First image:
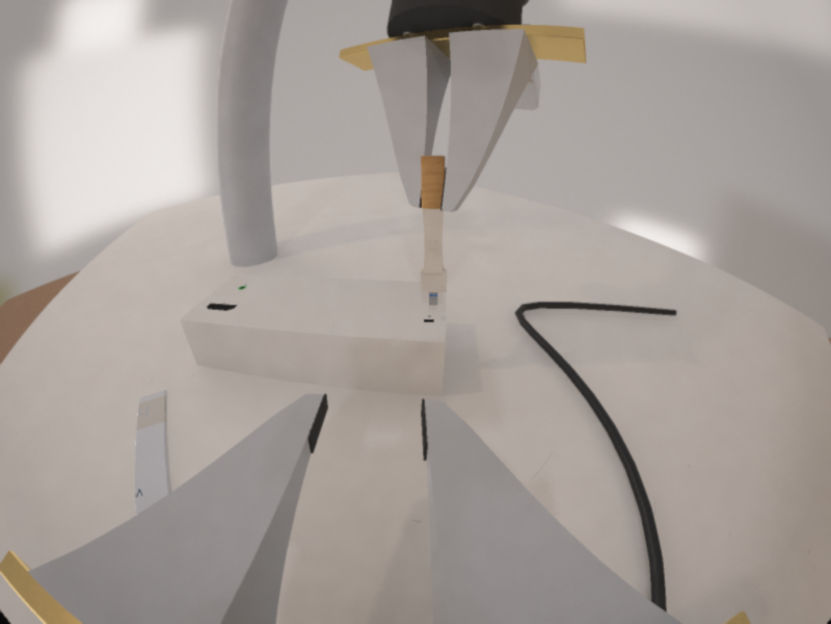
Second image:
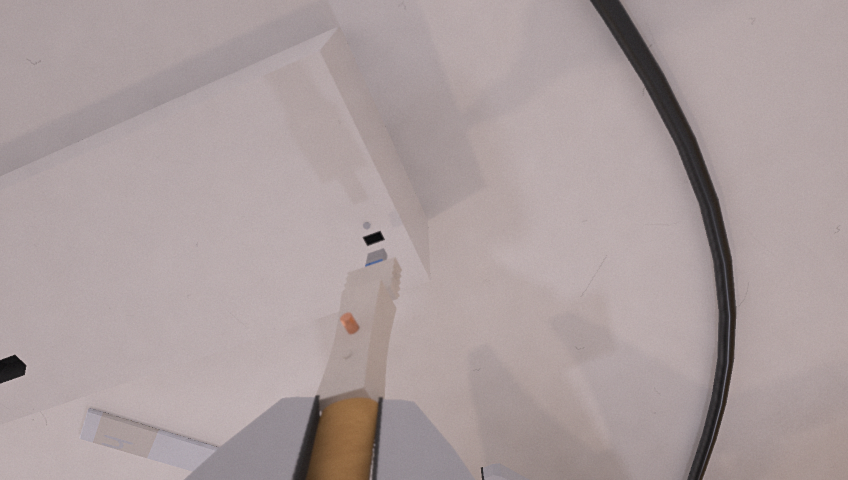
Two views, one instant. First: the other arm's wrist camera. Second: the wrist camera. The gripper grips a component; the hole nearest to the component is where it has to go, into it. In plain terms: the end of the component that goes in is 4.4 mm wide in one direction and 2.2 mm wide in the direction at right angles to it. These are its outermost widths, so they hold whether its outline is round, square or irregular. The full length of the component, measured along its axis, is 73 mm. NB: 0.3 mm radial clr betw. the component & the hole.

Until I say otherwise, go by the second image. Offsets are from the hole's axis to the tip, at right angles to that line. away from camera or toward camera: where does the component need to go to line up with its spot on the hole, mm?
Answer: away from camera, 1 mm
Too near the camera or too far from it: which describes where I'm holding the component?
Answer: Too near the camera.
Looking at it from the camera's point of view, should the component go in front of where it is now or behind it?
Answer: behind
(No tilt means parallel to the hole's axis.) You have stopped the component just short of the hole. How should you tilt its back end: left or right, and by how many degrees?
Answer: Right, 2°
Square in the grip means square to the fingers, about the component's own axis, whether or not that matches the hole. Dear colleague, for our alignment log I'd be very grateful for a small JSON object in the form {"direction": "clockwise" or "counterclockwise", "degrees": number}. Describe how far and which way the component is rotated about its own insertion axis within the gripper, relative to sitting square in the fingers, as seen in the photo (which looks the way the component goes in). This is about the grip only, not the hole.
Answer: {"direction": "counterclockwise", "degrees": 25}
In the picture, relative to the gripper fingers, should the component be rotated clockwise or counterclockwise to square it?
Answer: It should be rotated clockwise.
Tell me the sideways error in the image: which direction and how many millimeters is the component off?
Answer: Right, 2 mm
